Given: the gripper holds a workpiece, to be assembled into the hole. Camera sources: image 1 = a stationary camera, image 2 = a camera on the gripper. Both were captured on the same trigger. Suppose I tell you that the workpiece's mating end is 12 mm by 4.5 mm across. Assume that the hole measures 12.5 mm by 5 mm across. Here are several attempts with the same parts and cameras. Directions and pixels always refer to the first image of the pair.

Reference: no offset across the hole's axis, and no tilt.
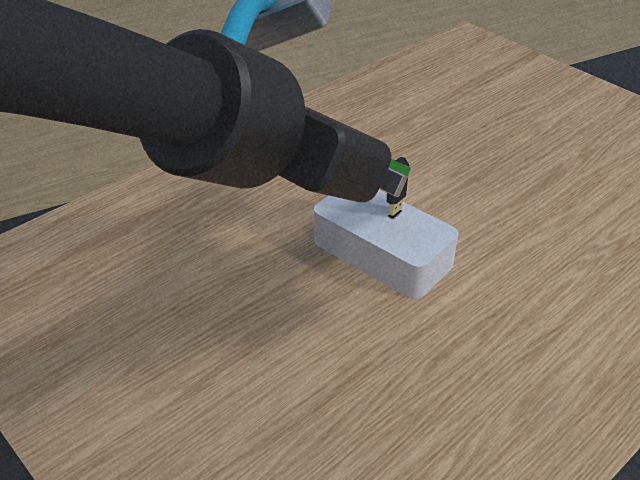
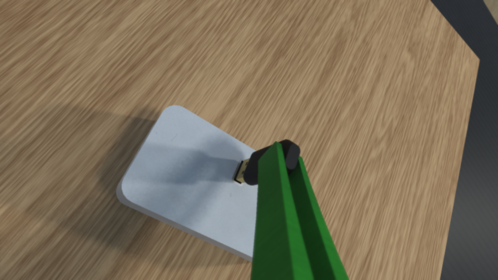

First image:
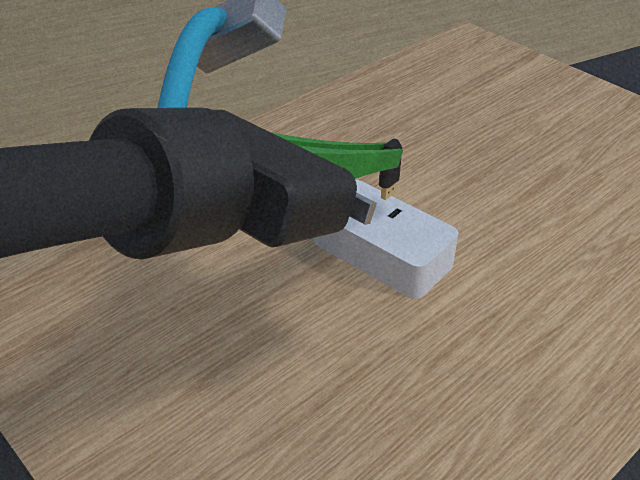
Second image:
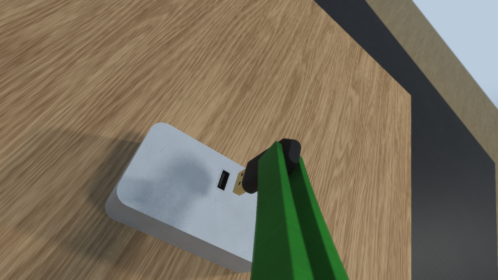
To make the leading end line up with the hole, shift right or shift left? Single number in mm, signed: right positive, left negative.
6.1

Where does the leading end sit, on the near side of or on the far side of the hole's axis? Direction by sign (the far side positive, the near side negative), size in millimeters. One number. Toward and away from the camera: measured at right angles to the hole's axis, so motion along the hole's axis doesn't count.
-9.5

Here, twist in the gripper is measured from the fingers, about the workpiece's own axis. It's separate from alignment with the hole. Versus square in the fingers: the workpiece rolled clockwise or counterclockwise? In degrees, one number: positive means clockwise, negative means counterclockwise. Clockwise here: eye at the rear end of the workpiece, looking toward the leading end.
0
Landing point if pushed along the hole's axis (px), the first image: (385, 220)

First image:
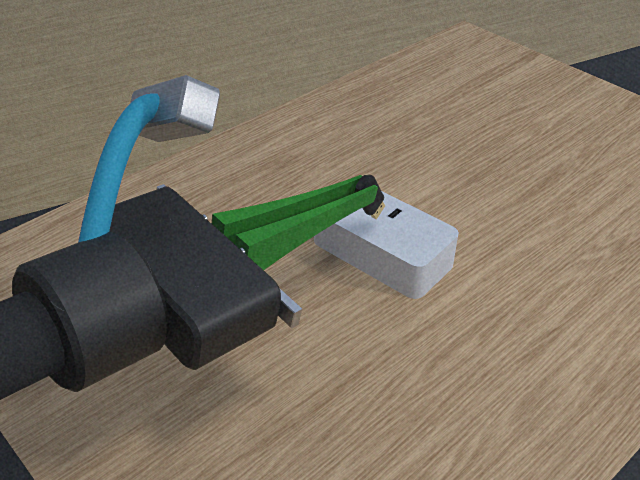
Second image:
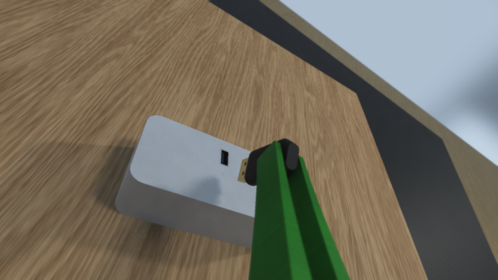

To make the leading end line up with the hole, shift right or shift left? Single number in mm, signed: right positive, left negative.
11.9

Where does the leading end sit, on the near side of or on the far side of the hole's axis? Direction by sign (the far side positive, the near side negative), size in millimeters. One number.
-22.8

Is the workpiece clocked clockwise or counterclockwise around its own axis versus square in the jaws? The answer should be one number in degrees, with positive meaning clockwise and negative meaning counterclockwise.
-10
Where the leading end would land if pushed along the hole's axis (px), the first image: (377, 231)

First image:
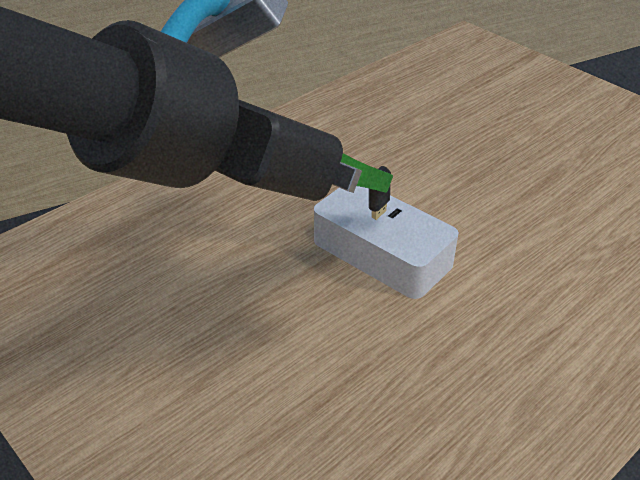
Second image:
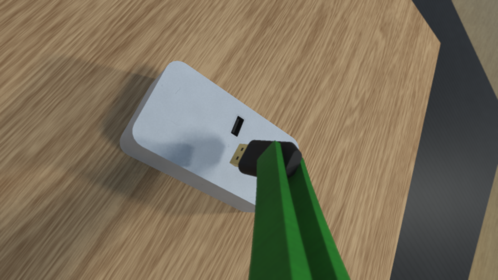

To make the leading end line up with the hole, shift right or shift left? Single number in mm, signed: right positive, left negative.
11.5

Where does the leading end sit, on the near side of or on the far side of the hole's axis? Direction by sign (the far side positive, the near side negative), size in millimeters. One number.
-18.2

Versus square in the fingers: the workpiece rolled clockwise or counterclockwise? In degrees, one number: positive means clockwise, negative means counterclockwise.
2
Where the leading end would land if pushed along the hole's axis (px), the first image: (378, 227)

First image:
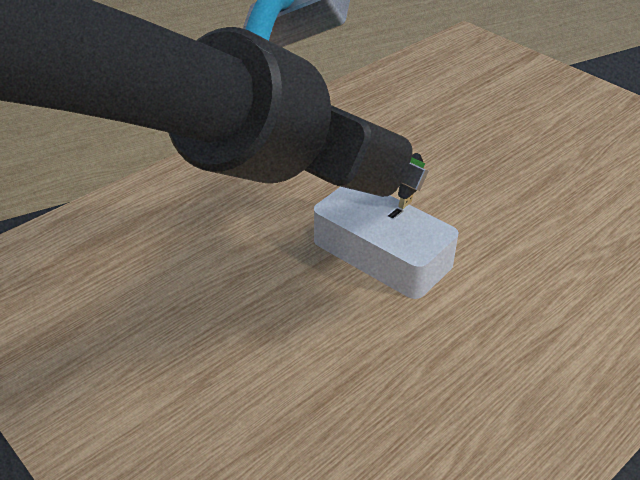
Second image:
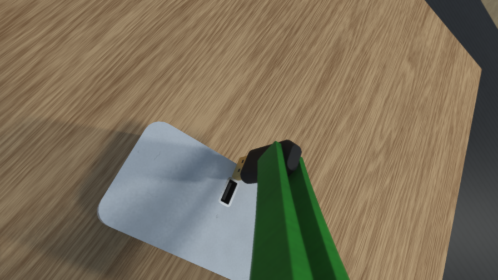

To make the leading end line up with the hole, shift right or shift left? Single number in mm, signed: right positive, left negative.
-6.9

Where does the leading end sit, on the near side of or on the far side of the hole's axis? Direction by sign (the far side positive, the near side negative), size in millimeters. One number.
11.4

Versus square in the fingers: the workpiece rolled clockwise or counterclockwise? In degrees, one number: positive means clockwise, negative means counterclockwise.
0
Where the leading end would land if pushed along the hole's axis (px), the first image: (404, 204)
